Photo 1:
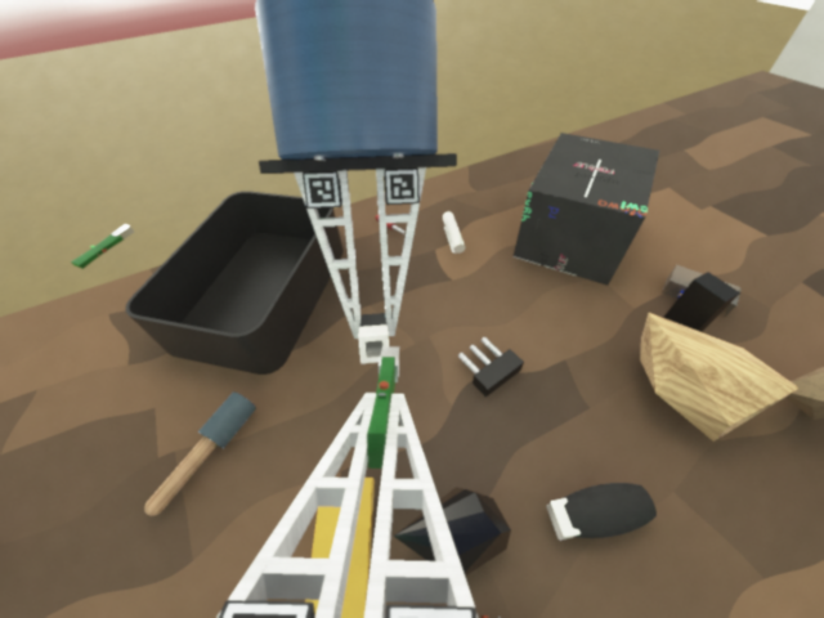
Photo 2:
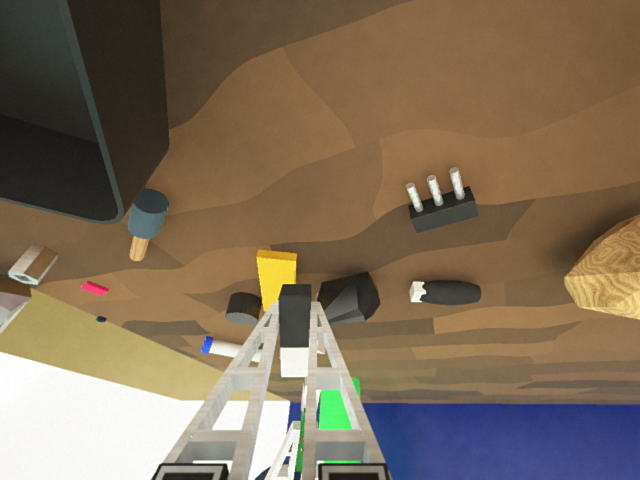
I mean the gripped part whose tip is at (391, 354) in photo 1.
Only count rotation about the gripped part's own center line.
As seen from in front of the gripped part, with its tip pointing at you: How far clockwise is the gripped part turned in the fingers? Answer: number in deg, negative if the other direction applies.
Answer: 0
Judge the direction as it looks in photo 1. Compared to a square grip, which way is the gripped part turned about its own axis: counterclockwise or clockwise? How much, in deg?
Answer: 0 degrees
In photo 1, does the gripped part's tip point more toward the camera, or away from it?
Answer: away
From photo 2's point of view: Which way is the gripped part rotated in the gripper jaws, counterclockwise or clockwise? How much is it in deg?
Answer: 0 degrees
